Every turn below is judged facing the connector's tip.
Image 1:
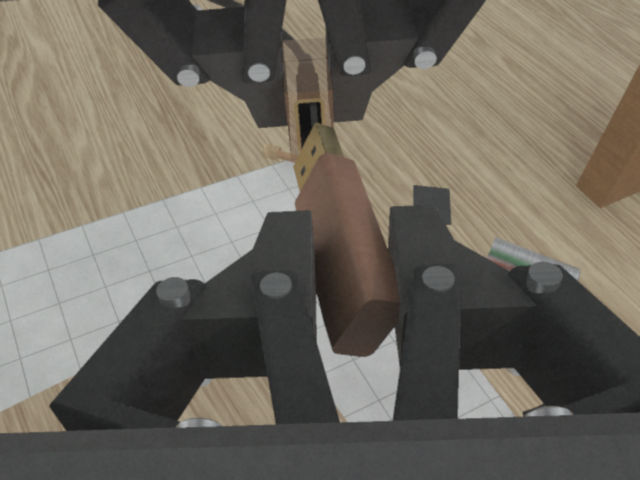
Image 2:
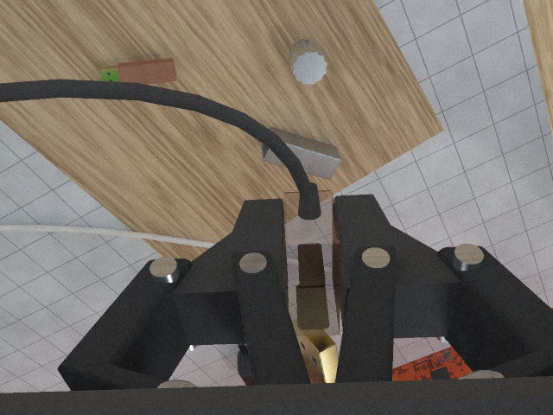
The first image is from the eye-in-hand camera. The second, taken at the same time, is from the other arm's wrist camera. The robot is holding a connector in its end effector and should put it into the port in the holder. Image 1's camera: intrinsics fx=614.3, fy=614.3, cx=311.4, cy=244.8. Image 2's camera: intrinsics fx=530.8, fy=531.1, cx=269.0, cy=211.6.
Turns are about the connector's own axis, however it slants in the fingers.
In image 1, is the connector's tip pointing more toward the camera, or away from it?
Away
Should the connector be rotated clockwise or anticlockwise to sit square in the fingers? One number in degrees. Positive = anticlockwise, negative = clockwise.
-28
